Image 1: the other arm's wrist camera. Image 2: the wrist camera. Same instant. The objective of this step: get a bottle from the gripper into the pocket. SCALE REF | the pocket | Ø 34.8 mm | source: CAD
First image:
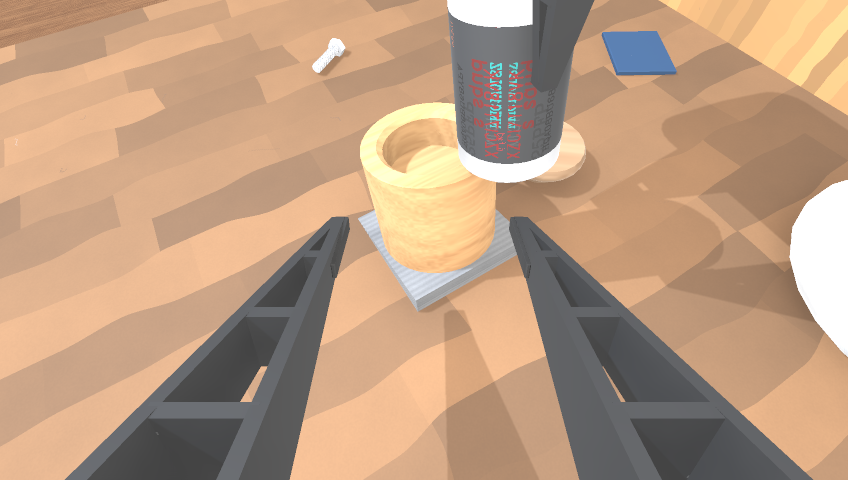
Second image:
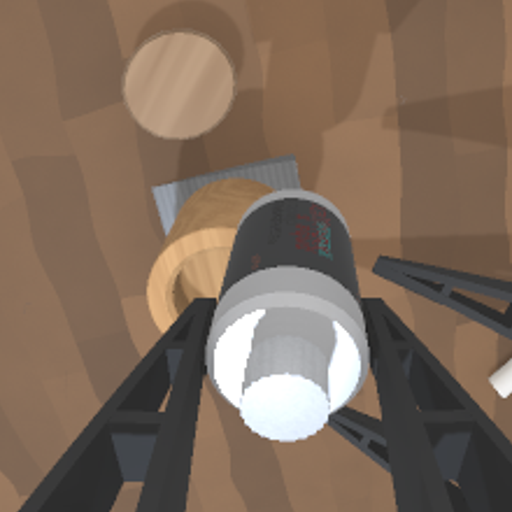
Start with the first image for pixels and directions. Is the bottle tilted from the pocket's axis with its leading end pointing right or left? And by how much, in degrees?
1° right
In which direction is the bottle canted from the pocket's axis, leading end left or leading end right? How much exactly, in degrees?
1° right
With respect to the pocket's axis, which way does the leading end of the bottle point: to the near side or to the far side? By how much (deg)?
1° to the near side
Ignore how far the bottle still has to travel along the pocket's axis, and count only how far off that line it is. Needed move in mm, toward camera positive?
-11.5 mm
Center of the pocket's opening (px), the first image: [427, 140]
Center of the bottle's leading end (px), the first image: [507, 154]
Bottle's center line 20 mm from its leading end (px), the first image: [509, 102]
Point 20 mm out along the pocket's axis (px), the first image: [421, 91]
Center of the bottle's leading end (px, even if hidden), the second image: [293, 240]
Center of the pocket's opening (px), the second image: [224, 301]
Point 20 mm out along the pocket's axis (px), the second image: [218, 336]
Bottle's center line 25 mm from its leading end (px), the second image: [291, 280]
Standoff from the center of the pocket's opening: 0.0005 m
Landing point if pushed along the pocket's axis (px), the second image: [293, 239]
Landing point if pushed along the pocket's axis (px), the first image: [507, 155]
